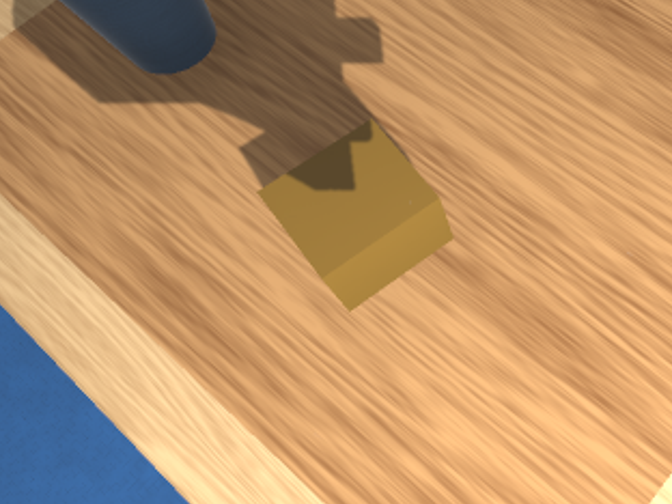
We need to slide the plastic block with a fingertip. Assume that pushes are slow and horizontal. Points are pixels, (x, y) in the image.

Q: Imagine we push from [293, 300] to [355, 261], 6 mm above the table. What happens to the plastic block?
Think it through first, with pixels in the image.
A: In the image, it goes mostly right.
The center of mass is at [360, 216]. Projected to the push's height, it's at [369, 230].
The push's line passes below the center of mass.
Pushing right, below the center of mass, turns it counterclockwise.
Answer: It slides, and turns counterclockwise by about 30° (seen from above).
